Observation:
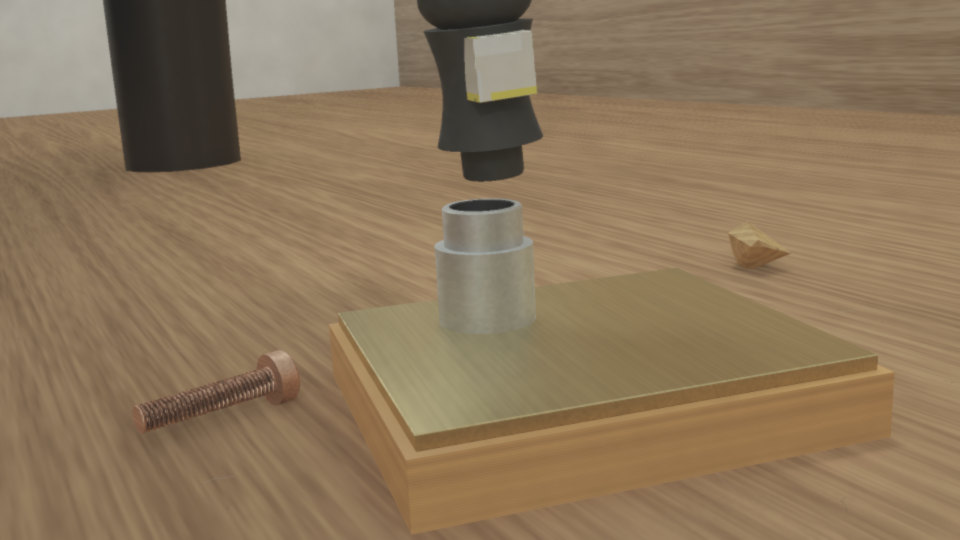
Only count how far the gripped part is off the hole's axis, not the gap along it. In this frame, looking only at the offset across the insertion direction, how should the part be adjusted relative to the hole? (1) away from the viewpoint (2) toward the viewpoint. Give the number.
2
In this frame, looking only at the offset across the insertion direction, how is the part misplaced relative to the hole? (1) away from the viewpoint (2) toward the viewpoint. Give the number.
1
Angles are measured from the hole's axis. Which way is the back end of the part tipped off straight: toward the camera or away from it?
The back end is tipped toward the camera.
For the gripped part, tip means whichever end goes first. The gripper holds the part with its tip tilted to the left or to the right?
The tip is tilted to the right.
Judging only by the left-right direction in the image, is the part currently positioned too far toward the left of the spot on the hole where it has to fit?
No
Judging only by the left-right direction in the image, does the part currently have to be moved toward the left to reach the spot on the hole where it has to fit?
Yes
